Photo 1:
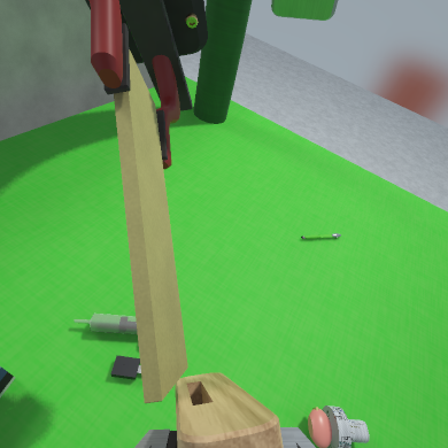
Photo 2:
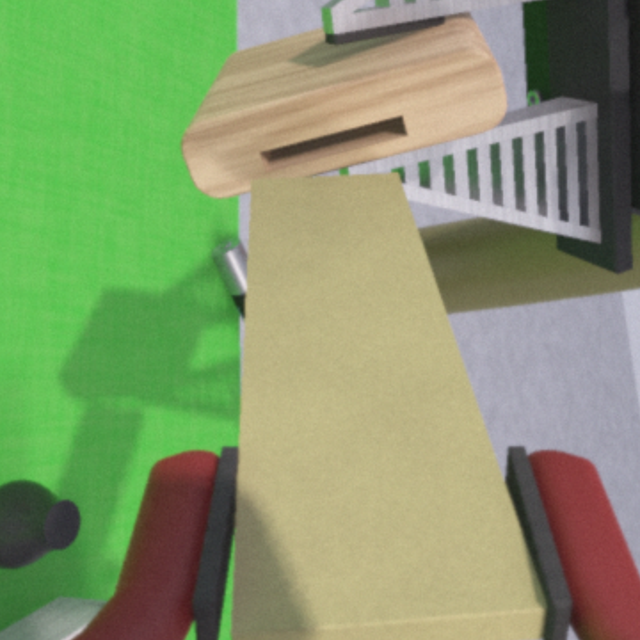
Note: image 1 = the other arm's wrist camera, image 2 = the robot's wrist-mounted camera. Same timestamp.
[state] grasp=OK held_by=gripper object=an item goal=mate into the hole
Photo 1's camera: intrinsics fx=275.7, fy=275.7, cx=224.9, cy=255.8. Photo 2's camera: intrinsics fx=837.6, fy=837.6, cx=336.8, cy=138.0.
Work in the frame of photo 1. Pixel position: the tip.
[170, 382]
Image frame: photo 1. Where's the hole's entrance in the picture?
[197, 391]
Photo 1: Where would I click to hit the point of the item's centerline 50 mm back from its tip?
[150, 205]
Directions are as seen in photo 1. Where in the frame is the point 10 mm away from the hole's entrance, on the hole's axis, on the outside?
[194, 350]
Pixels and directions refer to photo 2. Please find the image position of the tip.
[325, 184]
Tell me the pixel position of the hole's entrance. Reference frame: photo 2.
[333, 144]
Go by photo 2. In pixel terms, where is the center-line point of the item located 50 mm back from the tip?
[347, 341]
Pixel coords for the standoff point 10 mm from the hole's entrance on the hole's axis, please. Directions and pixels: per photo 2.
[331, 164]
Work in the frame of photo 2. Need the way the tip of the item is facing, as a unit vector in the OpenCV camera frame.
[-0.08, -0.38, 0.92]
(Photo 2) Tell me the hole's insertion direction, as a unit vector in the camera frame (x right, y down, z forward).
[0.03, -0.36, 0.93]
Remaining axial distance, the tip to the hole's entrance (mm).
2.5 mm
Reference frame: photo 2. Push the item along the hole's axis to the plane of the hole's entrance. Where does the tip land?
[325, 179]
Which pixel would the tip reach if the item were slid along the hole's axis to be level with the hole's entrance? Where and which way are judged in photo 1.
[171, 392]
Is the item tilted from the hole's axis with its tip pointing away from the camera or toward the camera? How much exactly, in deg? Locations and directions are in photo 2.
Toward, 1°
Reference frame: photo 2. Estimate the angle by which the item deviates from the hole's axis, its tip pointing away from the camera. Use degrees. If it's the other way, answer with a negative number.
-1
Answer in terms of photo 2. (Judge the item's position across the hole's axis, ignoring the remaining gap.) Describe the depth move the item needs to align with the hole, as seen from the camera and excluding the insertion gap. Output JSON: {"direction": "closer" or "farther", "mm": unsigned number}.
{"direction": "closer", "mm": 7.6}
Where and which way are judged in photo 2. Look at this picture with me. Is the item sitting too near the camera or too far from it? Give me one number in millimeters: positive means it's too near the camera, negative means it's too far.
-7.6 mm
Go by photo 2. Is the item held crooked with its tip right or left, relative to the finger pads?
Left
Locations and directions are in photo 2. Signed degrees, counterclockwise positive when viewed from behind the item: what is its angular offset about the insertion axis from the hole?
-15
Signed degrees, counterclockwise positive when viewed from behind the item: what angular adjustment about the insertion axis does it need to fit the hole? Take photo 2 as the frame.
+15
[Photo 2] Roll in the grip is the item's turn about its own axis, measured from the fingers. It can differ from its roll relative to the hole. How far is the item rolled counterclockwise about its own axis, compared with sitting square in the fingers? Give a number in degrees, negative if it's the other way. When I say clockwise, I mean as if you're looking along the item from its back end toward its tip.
1
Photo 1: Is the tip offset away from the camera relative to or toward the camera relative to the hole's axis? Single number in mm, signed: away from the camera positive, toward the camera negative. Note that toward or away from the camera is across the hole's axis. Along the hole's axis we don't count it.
3.3
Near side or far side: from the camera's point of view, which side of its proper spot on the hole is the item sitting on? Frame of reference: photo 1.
Far side
